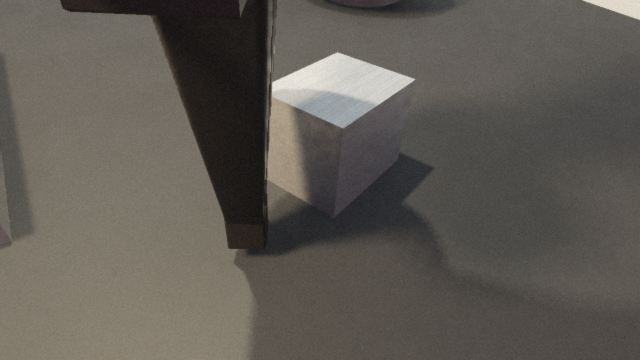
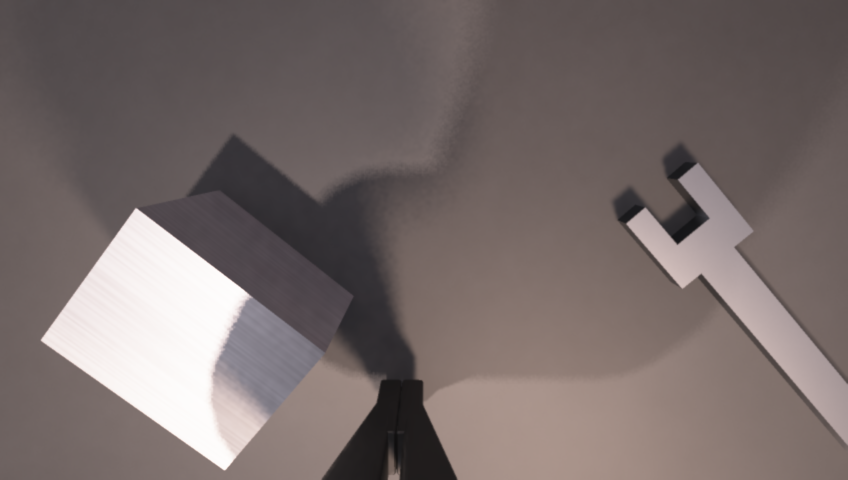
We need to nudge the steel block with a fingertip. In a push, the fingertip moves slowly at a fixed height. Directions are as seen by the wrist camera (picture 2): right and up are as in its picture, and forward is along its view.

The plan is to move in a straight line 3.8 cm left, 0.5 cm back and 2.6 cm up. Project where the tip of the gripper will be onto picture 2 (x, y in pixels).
(299, 333)

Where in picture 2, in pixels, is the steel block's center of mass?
(221, 314)

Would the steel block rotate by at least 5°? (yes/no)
no

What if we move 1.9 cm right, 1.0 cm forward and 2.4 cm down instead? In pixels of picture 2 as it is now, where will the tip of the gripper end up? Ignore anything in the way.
(450, 448)
